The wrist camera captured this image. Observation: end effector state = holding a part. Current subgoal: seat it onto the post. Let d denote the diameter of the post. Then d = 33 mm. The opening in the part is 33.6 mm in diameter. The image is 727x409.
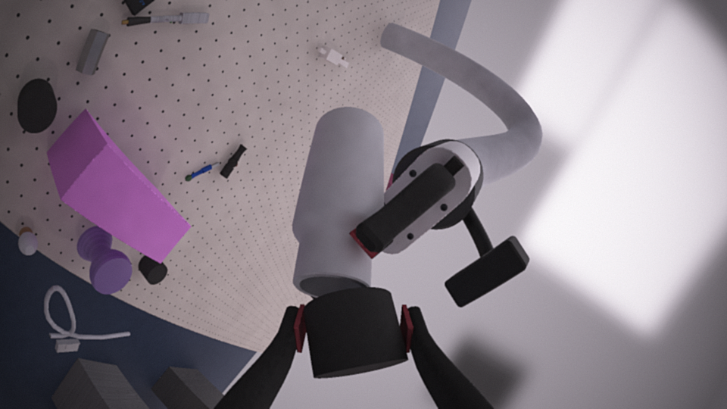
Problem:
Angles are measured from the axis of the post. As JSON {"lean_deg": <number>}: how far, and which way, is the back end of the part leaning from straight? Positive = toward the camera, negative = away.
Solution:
{"lean_deg": 2}
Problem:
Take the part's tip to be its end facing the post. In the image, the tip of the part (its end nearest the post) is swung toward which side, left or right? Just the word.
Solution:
left
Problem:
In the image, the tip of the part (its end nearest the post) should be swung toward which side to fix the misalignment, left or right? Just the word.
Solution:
right
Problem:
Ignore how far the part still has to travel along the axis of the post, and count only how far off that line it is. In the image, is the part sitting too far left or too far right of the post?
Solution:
Right
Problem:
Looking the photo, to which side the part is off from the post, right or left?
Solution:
Right
